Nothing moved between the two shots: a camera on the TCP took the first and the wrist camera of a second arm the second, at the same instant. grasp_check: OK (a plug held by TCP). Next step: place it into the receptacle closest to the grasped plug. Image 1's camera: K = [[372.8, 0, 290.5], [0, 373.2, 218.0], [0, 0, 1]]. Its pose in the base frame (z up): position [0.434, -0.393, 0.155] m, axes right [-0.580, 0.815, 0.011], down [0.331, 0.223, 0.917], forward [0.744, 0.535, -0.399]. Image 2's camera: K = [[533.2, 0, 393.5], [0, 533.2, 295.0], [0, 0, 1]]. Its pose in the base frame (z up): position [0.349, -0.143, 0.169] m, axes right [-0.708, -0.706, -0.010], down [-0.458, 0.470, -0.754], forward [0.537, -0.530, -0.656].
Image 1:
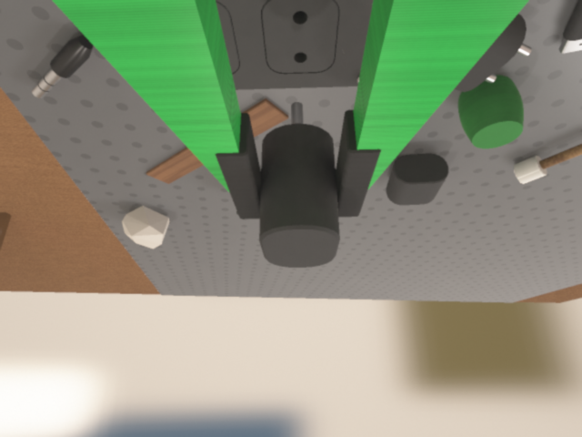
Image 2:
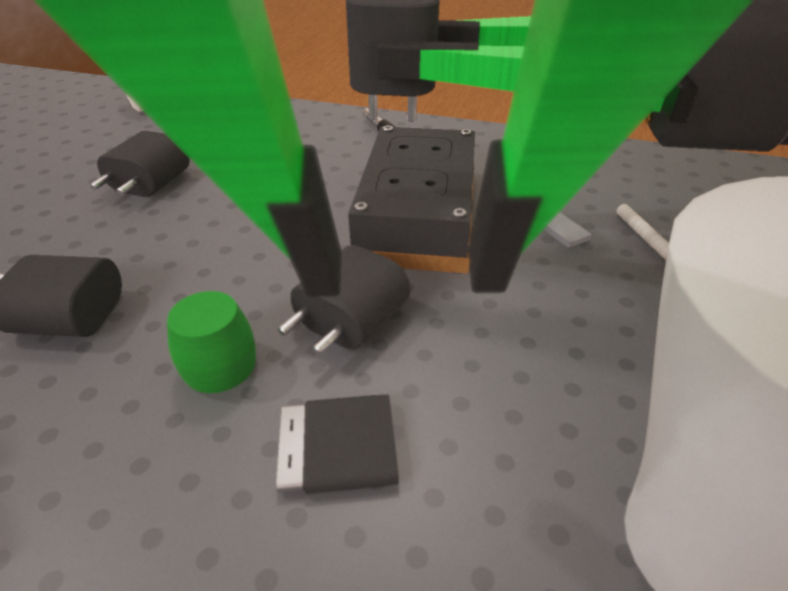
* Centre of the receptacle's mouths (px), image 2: x=412, y=182
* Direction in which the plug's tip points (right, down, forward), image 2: [0.00, 0.75, 0.66]
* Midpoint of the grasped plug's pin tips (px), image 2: x=392, y=119
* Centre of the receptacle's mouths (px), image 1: x=300, y=38
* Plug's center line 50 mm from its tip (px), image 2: x=392, y=6
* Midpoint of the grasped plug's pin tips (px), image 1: x=297, y=121
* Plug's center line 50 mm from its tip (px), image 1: x=299, y=241
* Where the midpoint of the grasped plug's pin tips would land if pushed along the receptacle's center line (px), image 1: x=295, y=59
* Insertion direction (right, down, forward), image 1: [-0.01, -0.92, 0.40]
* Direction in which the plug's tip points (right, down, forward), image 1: [-0.01, -0.91, 0.41]
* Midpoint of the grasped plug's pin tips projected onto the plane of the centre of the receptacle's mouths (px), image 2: x=393, y=179
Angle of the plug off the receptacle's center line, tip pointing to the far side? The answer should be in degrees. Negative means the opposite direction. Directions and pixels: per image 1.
1
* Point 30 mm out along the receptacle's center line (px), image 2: x=413, y=127
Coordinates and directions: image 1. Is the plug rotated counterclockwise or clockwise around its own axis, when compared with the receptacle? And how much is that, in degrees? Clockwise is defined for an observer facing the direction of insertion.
0°
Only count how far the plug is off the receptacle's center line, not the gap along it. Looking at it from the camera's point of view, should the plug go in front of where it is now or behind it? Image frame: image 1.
front
